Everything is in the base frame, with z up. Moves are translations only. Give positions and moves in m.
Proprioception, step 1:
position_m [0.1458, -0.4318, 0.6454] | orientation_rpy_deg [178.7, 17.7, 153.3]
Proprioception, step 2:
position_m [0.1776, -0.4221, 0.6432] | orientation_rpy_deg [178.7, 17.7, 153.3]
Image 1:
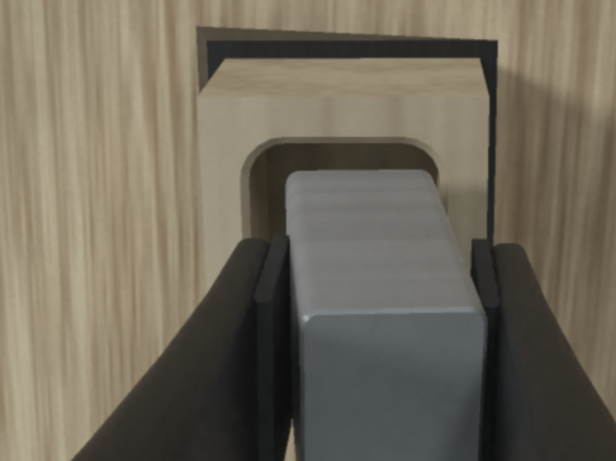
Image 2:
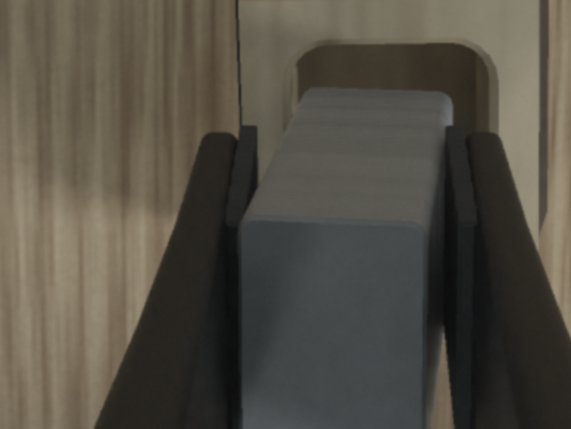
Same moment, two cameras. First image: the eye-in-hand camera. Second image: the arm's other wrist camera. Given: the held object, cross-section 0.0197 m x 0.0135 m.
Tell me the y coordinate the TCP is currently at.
-0.4221

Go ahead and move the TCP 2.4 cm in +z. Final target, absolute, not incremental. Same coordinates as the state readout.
[0.1776, -0.4221, 0.6672]

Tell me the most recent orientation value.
[178.7, 17.7, 153.3]
